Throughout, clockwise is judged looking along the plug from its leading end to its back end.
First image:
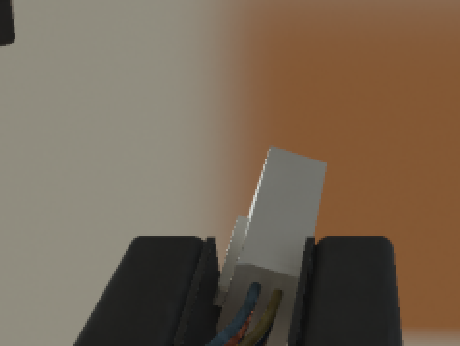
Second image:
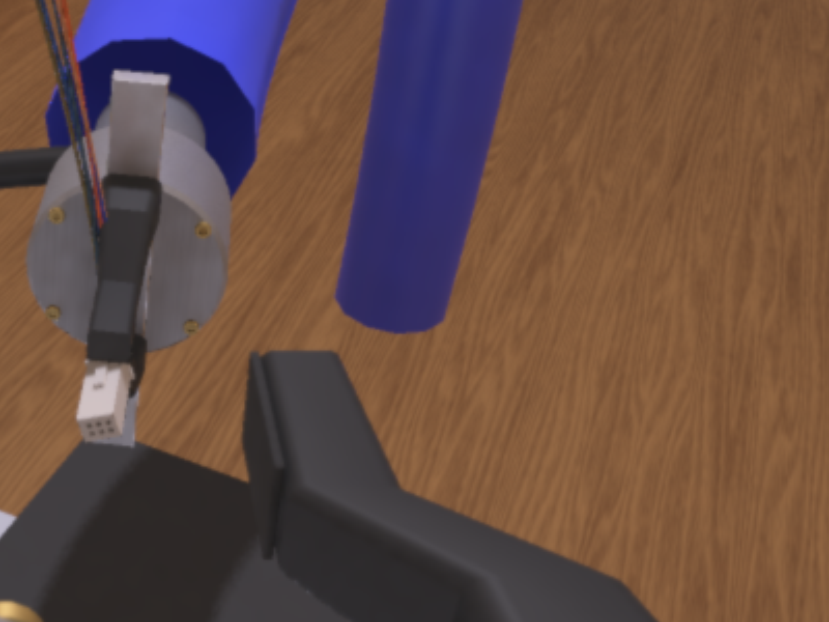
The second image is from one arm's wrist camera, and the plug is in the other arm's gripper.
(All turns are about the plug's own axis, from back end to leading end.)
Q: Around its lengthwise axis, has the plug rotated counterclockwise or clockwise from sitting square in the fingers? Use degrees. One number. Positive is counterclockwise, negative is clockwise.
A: 20
